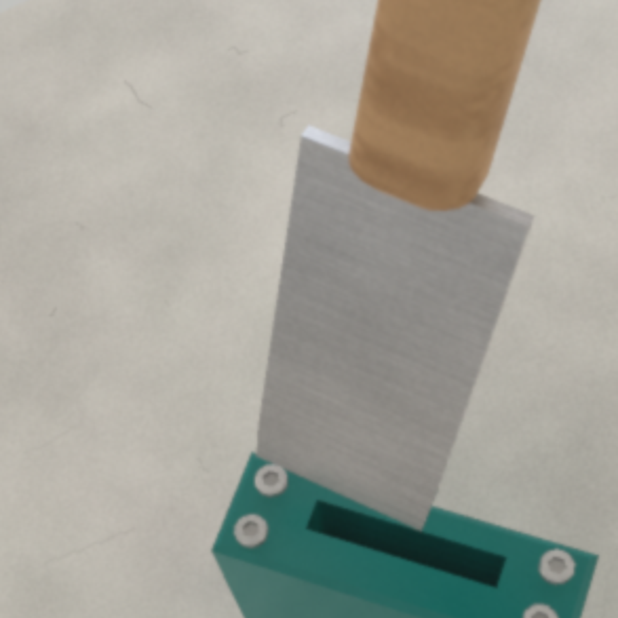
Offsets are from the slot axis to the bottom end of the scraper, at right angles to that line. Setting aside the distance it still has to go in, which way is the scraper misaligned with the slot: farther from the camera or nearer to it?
Farther
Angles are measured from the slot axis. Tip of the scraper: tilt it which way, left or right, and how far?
14.0° to the right
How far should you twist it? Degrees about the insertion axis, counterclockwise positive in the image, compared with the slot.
+5.0
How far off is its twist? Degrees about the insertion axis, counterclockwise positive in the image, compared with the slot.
-5.0
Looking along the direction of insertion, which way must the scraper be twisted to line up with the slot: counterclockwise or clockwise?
counterclockwise
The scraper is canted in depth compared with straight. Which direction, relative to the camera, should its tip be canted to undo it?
Away from the camera
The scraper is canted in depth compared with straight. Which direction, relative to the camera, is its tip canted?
Toward the camera
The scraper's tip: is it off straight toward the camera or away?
Toward, by 11.1°.
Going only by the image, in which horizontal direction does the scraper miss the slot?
Leftward
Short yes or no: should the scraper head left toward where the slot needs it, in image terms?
No
